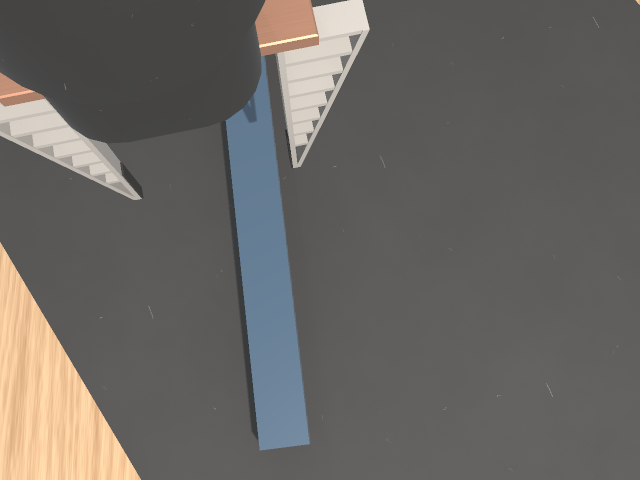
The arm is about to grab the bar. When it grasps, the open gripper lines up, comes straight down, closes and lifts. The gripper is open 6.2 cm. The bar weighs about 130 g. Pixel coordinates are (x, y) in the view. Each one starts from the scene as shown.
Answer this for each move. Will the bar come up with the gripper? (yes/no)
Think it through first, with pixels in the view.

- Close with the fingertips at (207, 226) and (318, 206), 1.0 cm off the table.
Way in: clear.
The fingers overlap it by 1.2 cm from their tips.
Width at the pads: 2.4 cm
Once gripped, the pads press on it head-on.
Weight: about 130 g
Center of mass: (260, 215), 0.1 cm horizontally from the middle of where it's gripped
The pads can hold that.
Answer: yes

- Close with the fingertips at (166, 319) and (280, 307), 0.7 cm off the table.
Way in: a finger hits the bar at (279, 298).
Answer: no

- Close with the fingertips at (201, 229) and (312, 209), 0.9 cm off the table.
Way in: clear.
The fingers overlap it by 1.3 cm from their tips.
Width at the pads: 2.4 cm
Once gripped, the pads press on it head-on.
Weight: about 130 g
Center of mass: (260, 215), 0.1 cm horizontally from the middle of where it's gripped
The pads can hold that.
Answer: yes
